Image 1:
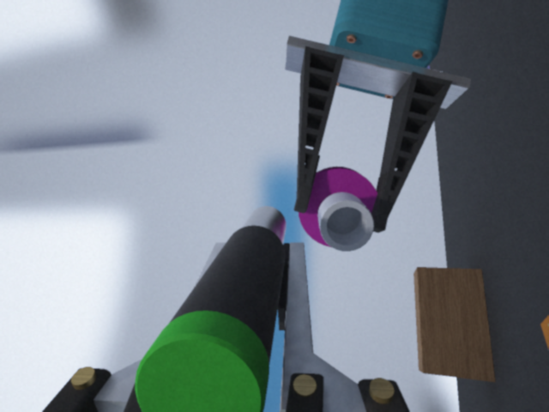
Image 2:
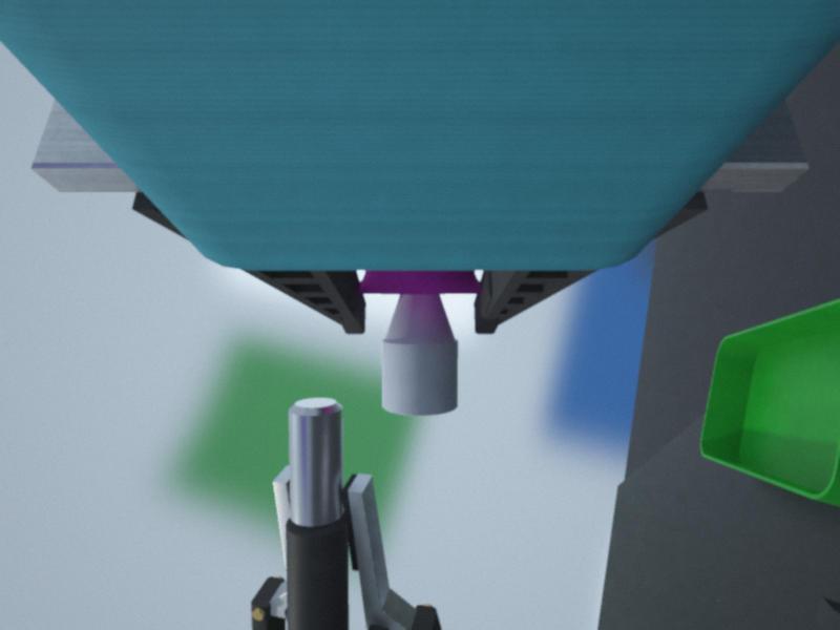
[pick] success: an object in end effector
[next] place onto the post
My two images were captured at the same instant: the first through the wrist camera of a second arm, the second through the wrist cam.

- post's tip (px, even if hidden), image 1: (267, 224)
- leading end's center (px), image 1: (346, 226)
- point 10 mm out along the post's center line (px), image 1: (269, 218)
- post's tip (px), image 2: (315, 402)
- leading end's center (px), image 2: (420, 405)
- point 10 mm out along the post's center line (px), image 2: (315, 372)
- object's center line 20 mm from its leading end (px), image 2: (419, 341)
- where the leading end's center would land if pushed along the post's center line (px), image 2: (420, 408)
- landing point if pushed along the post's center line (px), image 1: (347, 226)
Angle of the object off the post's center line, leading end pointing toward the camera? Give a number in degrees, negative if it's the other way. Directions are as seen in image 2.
0
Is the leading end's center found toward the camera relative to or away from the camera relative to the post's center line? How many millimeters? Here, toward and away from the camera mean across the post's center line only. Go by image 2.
12 mm toward
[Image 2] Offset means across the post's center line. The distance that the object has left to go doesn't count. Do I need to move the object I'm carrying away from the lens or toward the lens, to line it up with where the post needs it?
I need to move it away from the lens.
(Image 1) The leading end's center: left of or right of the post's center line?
right
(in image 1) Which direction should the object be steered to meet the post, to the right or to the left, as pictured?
It should be steered to the left.
